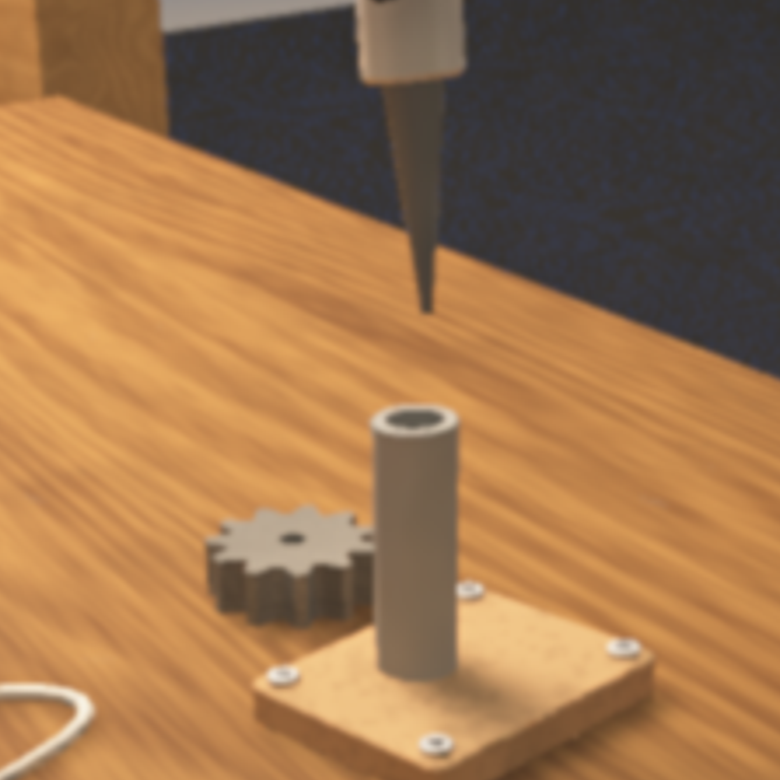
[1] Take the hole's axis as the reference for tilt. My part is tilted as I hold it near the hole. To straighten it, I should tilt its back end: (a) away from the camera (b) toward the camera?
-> b

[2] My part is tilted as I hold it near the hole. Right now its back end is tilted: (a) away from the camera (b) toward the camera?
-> a

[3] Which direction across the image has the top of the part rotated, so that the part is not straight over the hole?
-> Left

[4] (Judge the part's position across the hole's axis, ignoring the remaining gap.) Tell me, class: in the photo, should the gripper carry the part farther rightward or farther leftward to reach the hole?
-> It should carry it farther leftward.
